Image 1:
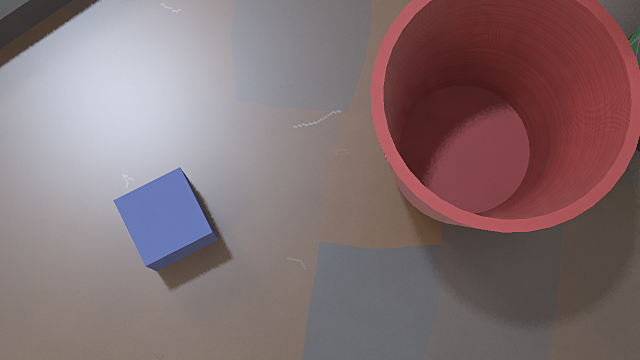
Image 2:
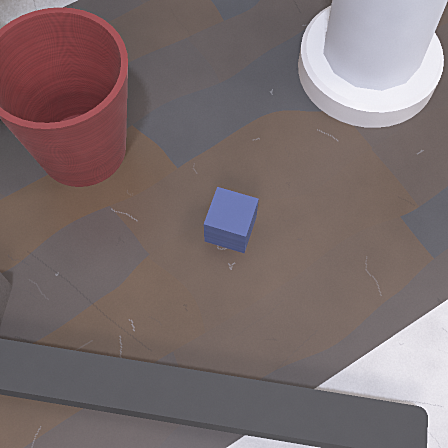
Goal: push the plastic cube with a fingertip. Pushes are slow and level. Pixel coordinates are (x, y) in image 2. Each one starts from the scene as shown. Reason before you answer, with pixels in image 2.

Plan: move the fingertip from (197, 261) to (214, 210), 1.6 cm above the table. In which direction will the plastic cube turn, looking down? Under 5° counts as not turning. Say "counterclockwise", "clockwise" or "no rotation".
Center of mass: (231, 220)
Looking along the push, its line passes 1.0 cm left of the center of mass.
Pushing on the left turns it clockwise.
Answer: clockwise

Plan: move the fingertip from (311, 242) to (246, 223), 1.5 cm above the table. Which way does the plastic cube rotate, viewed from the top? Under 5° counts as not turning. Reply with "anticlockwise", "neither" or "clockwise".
Center of mass: (231, 220)
The line of the push goes through the center of mass.
That leaves almost no lever to turn it.
Answer: neither

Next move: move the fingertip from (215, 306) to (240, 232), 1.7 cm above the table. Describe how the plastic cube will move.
Center of mass: (231, 220)
Looking along the push, its line passes 0.8 cm right of the center of mass.
Pushing on the right turns it counterclockwise.
Answer: It slides, and turns counterclockwise by about 35° (seen from above).
